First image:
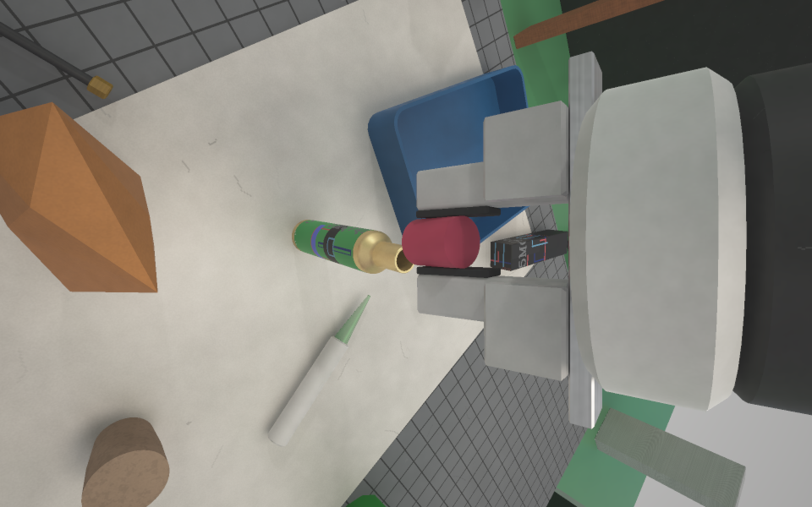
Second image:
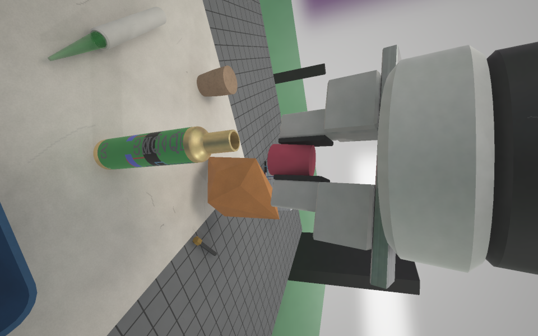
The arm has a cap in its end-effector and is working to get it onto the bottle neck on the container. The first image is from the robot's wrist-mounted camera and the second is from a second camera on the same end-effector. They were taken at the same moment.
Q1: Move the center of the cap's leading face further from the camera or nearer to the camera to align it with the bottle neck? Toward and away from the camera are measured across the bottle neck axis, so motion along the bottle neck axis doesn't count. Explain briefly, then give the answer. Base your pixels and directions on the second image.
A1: The second image: leading end at [273, 159], bottle neck at [234, 140]
The first image: leading end at [419, 242], bottle neck at [405, 259]
Let g be the gap along the axis, d the offset away from the second image's camera, and s the offset downward in the second image
s ≈ 12.0 mm
In the second image it looks 18.7 mm out along the axis: 0.88 g + 0.48 d - 0.03 s = 18.7
In the first image it looks 3.4 mm out along the axis: 0.65 g - 0.66 d - 0.38 s = 3.4
Solving: g = 18.4 mm, d = 6.0 mm
Final answer: Nearer
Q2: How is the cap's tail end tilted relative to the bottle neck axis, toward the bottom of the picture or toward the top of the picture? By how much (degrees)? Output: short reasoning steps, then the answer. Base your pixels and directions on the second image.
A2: Leading end at [273, 159]
20 mm back along its center line: [310, 161]
If it were straight, that would be at [310, 156]
The difference has a component of 4.8 px toward the bottom of the picture
At about 1.99 px/mm, that's 4.8 / 1.99 = 2.4 mm
Its tail end leans asin(2.4 / 20) = 7° that way, so its leading end points toward the top of the picture
Final answer: Down, 7°
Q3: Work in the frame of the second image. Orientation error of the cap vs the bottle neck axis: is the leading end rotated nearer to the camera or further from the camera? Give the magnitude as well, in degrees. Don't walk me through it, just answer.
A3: Further, 1°
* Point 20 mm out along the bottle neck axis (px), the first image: [438, 268]
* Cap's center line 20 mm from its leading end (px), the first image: [460, 242]
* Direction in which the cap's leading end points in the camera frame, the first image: [-0.63, -0.01, 0.78]
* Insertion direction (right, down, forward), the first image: [-0.64, -0.13, 0.76]
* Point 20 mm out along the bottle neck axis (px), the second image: [269, 136]
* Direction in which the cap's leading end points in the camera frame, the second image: [-0.93, -0.06, 0.36]
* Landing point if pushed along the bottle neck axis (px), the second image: [242, 161]
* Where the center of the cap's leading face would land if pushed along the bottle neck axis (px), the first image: [389, 237]
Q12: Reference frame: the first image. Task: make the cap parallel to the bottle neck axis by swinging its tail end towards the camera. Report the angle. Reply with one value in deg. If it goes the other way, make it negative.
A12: -2
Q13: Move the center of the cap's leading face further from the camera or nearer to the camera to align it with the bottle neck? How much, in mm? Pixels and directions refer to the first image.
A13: Further, 10.9 mm
